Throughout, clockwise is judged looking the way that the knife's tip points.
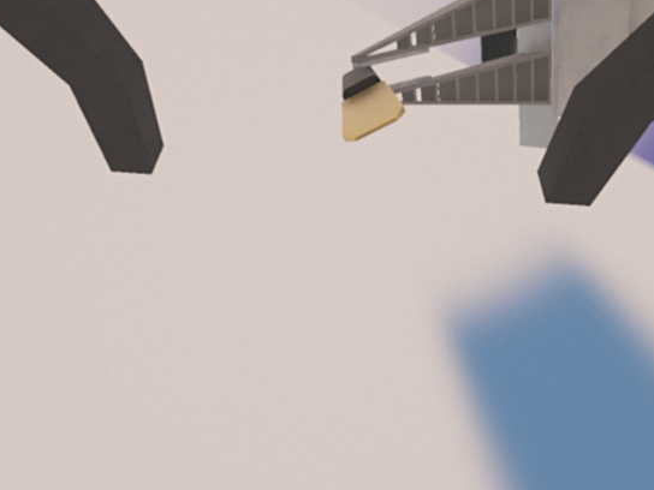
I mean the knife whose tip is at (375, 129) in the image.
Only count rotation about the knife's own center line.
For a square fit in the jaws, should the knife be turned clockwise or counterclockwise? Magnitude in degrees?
18 degrees counterclockwise
